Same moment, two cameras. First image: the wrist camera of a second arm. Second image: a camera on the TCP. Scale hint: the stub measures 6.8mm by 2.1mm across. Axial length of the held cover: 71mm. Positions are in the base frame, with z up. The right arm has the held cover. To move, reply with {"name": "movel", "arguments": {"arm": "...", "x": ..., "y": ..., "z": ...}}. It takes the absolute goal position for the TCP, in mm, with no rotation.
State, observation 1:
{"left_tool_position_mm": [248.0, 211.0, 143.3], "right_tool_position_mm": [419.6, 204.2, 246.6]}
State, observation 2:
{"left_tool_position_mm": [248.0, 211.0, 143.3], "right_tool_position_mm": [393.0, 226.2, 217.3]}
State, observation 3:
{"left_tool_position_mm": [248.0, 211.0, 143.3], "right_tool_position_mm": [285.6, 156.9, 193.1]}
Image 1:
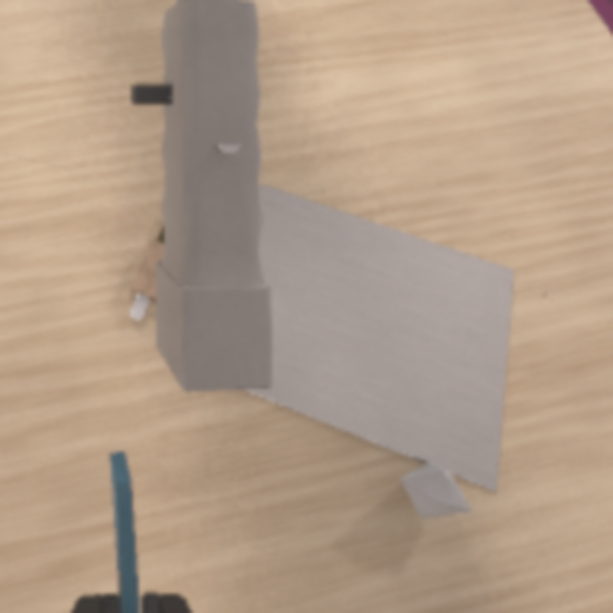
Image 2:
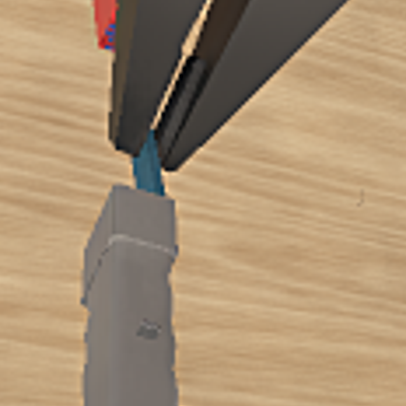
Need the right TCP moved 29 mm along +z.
{"name": "movel", "arguments": {"arm": "right", "x": 285.6, "y": 156.9, "z": 222.1}}
